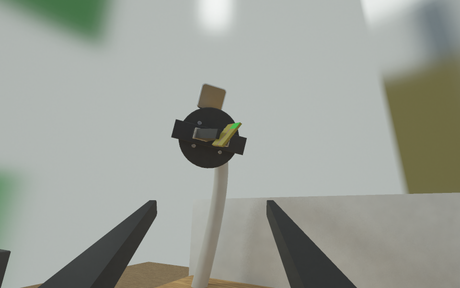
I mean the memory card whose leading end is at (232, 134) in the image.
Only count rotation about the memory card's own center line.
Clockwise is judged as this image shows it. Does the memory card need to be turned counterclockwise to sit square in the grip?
Yes
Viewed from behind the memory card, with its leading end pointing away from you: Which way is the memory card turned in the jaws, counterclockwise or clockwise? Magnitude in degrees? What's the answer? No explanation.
Counterclockwise, 26°
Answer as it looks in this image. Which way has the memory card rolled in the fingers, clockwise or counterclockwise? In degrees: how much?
Clockwise, 26°
